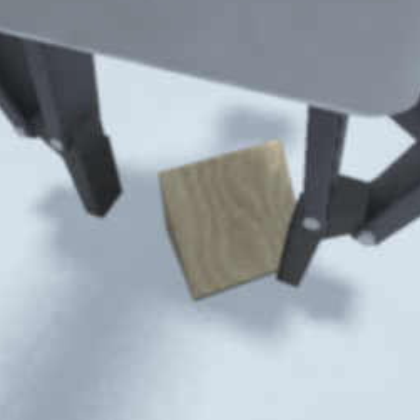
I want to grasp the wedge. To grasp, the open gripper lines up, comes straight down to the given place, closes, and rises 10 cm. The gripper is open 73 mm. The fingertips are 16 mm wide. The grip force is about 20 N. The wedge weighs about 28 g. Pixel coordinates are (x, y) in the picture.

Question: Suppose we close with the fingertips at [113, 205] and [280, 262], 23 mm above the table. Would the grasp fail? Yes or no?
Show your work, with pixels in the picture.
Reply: Way in: clear.
The fingers overlap it by 14 mm from their tips.
They meet a corner or a slope.
That's too steep for friction to hold.
Answer: Yes
